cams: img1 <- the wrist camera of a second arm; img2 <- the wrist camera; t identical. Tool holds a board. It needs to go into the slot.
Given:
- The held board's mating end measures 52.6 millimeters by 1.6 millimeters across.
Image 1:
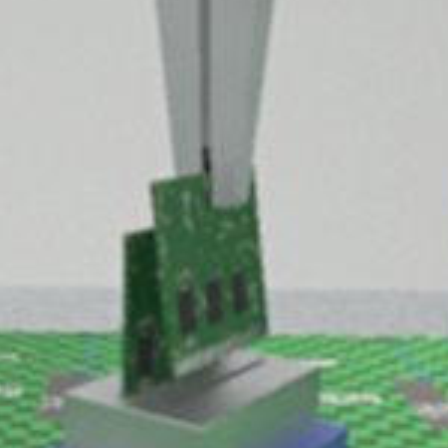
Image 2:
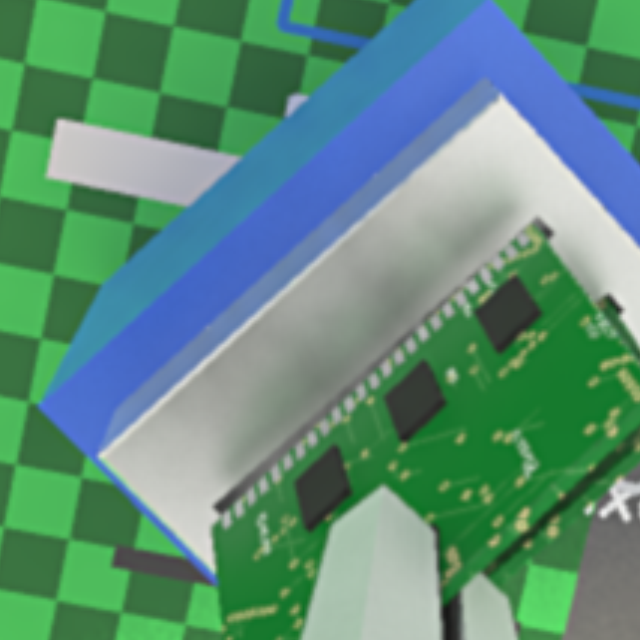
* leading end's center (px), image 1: (223, 355)
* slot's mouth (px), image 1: (216, 382)
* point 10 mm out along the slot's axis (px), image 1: (218, 347)
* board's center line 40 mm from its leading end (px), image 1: (209, 209)
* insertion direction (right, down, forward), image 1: [0.01, 0.96, 0.29]
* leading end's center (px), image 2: (374, 379)
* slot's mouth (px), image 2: (382, 371)
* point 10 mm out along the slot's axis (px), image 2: (385, 395)
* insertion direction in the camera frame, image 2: [-0.05, -0.15, 0.99]
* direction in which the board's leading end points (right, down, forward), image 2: [-0.16, -0.26, 0.95]
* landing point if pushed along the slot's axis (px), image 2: (372, 360)
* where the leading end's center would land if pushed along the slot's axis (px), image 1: (222, 383)

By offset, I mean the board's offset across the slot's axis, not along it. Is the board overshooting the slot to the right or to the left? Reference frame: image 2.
left

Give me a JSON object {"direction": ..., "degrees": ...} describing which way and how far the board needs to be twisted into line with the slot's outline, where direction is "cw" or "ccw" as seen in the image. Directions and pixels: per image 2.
{"direction": "cw", "degrees": 2}

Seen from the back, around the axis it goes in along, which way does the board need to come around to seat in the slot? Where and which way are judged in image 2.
Clockwise

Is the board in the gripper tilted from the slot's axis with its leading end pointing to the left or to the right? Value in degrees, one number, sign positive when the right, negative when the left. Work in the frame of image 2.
-6

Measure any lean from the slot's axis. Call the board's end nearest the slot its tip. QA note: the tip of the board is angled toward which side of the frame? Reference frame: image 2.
Left

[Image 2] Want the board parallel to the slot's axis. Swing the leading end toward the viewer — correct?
no

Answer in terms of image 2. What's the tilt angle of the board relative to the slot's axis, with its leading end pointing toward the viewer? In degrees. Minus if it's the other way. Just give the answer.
7

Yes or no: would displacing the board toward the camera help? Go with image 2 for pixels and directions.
No

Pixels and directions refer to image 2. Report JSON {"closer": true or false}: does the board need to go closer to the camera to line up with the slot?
{"closer": false}
